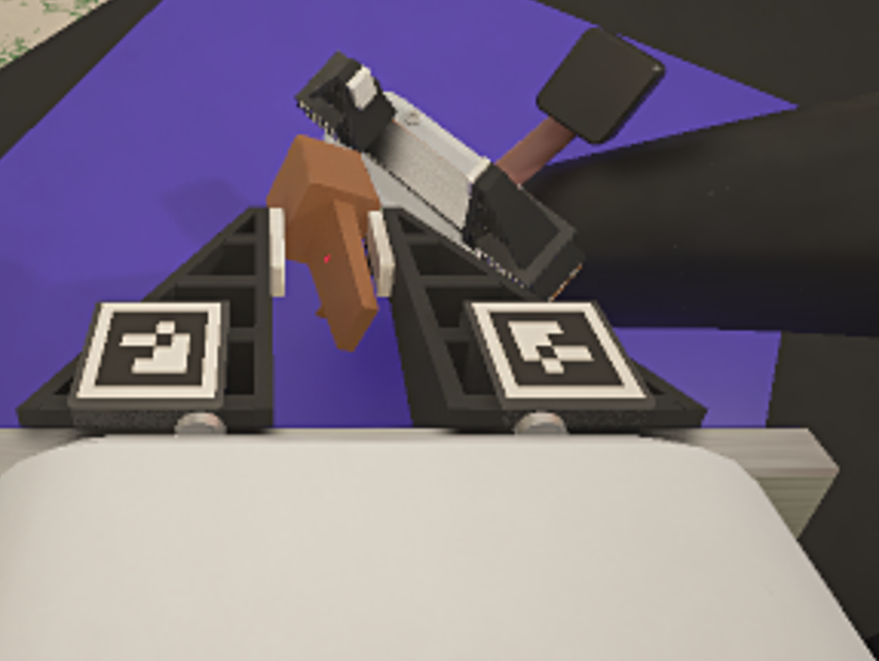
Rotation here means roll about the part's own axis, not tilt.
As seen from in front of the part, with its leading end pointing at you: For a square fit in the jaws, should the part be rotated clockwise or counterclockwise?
clockwise
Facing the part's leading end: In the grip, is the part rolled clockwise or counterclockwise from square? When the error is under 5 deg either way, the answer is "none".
counterclockwise
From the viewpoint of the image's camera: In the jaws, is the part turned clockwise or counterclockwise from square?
clockwise
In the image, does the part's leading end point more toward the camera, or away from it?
away
